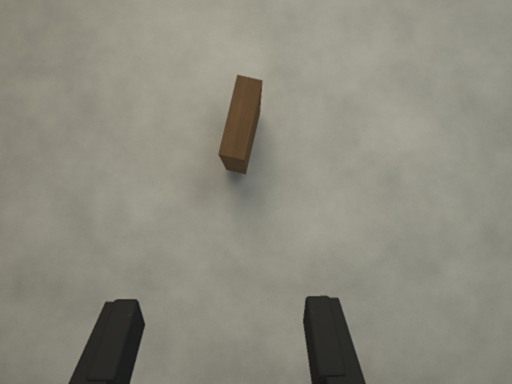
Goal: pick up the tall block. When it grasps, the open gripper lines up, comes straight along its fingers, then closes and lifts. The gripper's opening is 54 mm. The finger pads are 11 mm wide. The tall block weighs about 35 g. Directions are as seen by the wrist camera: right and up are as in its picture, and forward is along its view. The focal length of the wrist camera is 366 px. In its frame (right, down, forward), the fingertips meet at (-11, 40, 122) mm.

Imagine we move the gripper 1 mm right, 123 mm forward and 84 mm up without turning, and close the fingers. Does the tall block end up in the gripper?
Yes.

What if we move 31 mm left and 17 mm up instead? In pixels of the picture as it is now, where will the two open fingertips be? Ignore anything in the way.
(49, 259) and (211, 257)

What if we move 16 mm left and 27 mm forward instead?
(123, 289) and (255, 287)
